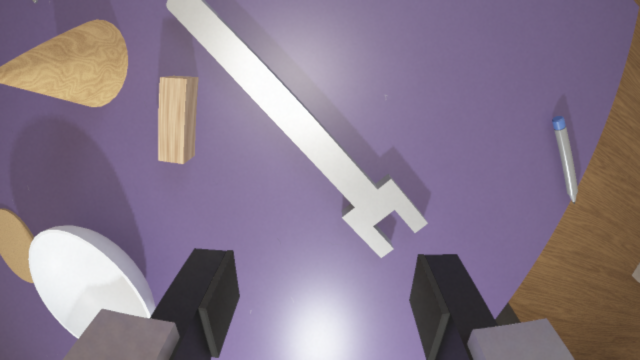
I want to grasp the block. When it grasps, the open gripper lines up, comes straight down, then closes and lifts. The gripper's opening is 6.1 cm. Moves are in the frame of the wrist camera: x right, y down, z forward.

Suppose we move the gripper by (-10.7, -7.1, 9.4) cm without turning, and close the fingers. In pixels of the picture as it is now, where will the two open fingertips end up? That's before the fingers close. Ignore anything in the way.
(126, 125) and (203, 122)

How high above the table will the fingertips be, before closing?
2.9 cm

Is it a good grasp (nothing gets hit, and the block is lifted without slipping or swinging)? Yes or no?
No
